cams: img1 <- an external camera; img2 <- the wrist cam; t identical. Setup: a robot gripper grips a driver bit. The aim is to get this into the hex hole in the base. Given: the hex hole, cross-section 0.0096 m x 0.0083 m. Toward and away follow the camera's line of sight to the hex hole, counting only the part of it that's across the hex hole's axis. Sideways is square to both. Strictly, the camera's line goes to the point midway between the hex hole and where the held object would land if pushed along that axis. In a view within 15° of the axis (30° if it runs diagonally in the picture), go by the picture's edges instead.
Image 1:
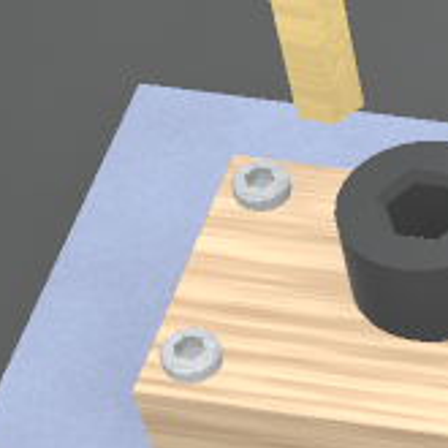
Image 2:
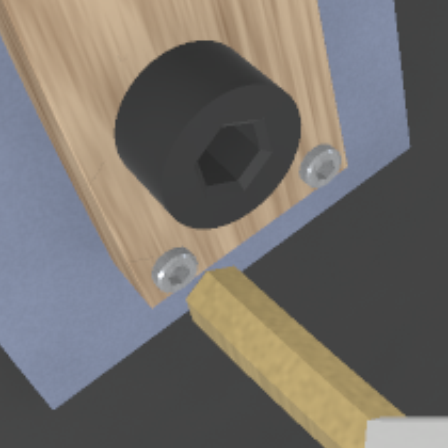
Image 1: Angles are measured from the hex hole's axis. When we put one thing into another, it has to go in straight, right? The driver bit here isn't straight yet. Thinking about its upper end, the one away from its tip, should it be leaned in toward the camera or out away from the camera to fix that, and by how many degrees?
Out away from the camera, 3 degrees.
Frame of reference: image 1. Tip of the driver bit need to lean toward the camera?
Yes
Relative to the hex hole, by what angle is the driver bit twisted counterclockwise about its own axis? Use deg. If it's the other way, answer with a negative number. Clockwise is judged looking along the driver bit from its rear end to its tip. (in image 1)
-5
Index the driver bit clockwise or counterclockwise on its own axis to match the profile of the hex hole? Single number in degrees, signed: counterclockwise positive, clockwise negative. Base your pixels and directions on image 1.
5
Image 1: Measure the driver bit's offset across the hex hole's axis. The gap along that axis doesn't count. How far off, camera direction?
14.7 mm too far from the camera.
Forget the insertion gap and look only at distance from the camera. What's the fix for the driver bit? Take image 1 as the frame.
Move it toward the camera.
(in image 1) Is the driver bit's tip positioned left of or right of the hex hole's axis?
Left
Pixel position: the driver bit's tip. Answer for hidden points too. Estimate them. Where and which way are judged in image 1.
(328, 101)
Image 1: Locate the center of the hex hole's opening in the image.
(425, 204)
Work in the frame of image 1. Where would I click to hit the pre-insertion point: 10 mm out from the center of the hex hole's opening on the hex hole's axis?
(413, 137)
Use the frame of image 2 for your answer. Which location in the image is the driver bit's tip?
(211, 290)
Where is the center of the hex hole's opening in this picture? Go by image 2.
(234, 159)
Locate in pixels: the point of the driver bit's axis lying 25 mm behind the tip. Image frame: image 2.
(344, 414)
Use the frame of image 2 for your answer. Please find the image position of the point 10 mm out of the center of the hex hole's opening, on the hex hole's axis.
(284, 204)
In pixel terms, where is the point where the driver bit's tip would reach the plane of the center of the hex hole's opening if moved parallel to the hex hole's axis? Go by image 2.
(194, 272)
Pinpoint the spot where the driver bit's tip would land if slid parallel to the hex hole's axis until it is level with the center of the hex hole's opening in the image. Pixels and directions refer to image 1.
(333, 126)
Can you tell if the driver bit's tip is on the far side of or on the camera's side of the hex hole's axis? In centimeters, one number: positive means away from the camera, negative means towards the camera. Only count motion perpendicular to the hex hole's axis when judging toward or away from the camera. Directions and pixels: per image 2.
1.03
